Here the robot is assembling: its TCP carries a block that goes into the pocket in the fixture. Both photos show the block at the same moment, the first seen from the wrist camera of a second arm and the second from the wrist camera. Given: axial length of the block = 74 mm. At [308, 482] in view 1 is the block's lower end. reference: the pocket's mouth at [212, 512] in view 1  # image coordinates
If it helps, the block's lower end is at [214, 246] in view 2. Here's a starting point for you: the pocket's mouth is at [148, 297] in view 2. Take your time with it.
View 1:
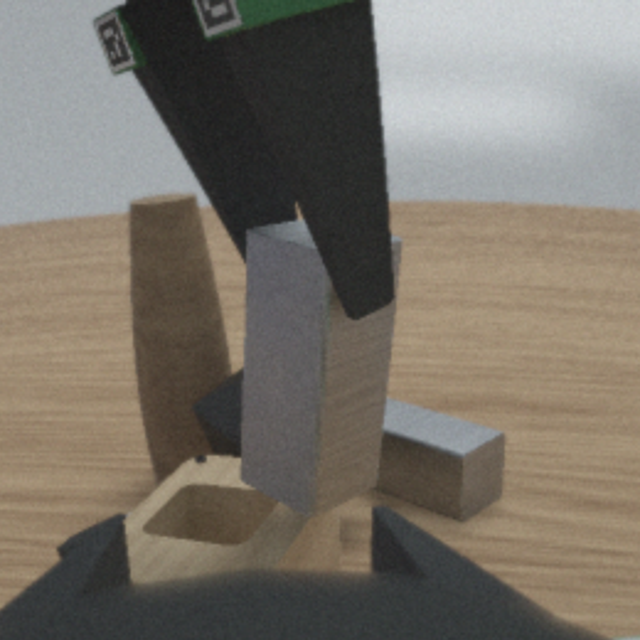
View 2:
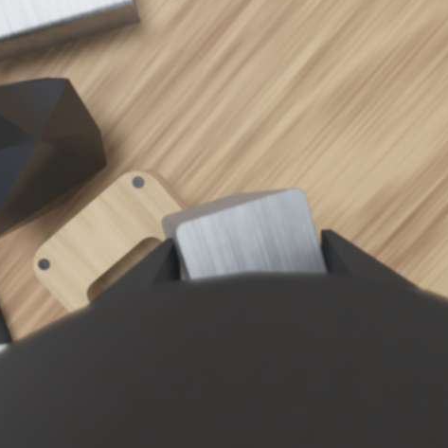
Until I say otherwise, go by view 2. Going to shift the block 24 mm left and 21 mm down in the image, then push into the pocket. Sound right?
Not yet. Swing the block's back end 6 deg left and 4 deg down in the image, pivoting on its tip. Turn it 23 deg counterclockwise, as seen from its back end. Then make that move, and guide it straight in.
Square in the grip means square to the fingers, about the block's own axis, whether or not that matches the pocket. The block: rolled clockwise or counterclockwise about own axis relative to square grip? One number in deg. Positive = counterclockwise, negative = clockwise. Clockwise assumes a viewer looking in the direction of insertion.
+14
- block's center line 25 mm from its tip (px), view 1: [314, 404]
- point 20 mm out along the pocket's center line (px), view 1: [206, 454]
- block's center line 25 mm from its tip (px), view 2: [225, 252]
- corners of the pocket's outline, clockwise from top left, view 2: [80, 292], [152, 230], [216, 302], [145, 361]
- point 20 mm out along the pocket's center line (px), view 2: [144, 311]
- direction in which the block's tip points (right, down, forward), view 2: [-0.16, -0.14, 0.98]
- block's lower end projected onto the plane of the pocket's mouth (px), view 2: [212, 240]
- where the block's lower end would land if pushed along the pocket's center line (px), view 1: [310, 523]
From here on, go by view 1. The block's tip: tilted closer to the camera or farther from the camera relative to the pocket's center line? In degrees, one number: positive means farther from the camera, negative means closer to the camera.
+3
